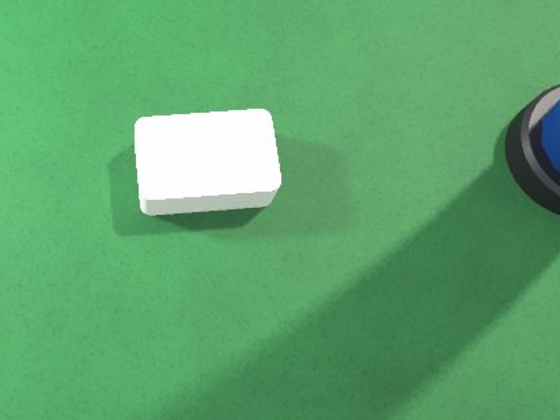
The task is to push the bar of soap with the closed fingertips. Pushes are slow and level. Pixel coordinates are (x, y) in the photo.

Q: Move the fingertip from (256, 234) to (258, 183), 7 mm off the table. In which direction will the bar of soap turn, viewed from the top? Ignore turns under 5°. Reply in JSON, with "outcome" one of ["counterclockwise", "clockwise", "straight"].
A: {"outcome": "counterclockwise"}
